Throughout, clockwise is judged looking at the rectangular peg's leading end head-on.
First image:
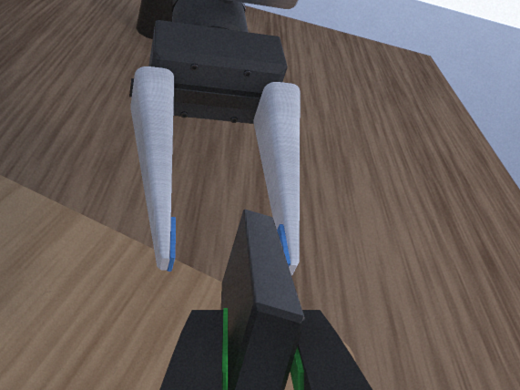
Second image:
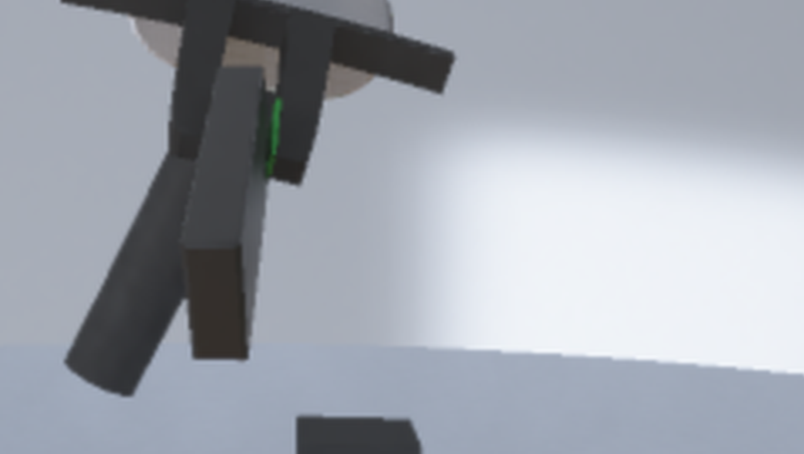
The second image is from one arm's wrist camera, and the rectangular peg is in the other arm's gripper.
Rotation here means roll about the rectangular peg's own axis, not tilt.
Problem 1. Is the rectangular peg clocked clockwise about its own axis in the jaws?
no

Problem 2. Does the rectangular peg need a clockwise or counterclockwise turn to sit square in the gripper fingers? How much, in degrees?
16° clockwise
